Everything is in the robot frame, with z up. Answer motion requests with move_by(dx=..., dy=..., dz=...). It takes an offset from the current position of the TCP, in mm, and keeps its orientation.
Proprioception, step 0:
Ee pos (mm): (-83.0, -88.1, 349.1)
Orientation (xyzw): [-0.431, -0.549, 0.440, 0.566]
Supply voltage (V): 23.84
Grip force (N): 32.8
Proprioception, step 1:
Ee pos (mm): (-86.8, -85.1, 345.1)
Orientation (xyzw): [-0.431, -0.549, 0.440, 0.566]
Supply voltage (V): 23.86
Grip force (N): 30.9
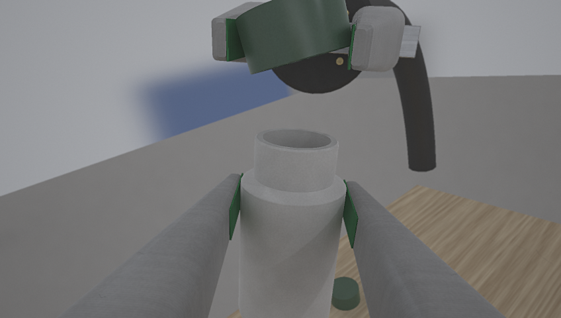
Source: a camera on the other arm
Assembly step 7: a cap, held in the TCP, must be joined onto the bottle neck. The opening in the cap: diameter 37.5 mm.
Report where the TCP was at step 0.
(-83.0, -88.1, 349.1)
